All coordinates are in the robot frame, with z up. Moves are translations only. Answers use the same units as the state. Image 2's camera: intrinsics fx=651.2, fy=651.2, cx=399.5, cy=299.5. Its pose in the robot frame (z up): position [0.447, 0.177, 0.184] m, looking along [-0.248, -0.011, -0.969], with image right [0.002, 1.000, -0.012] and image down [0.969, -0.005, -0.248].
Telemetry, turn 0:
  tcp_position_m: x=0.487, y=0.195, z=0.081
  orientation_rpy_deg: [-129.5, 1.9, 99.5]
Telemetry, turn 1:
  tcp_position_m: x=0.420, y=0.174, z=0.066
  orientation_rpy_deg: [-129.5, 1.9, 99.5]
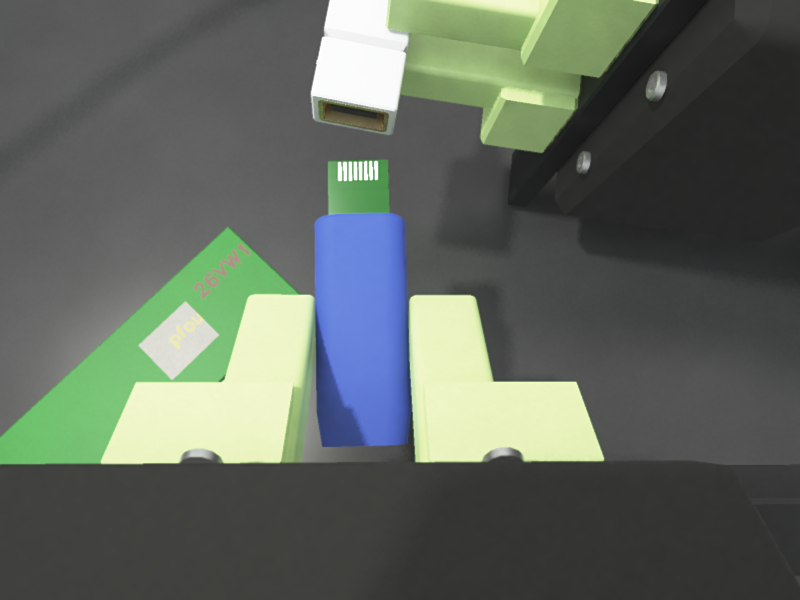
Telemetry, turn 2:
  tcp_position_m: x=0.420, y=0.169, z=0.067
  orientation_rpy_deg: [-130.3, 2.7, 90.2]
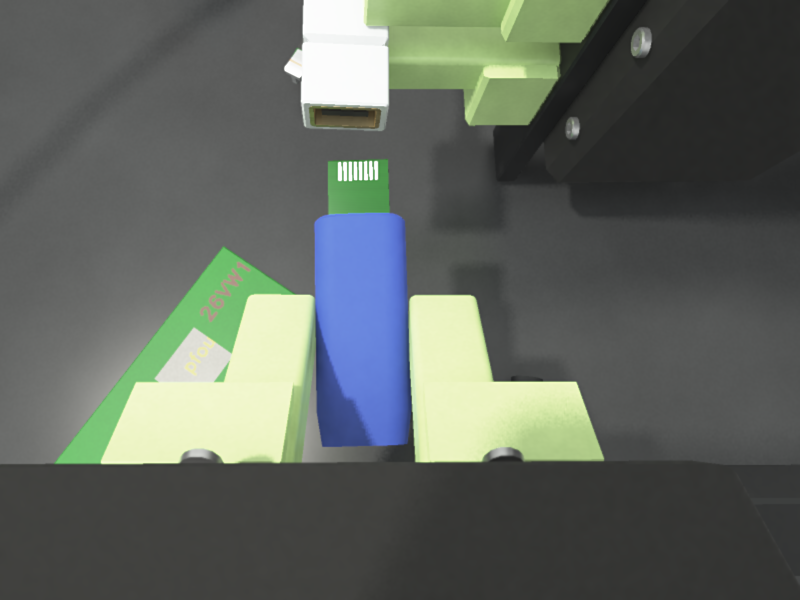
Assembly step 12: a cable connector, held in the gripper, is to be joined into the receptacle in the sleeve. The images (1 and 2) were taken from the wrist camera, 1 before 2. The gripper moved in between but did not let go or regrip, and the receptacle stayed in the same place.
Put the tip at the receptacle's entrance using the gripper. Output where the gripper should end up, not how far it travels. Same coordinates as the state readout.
x=0.411, y=0.166, z=0.068
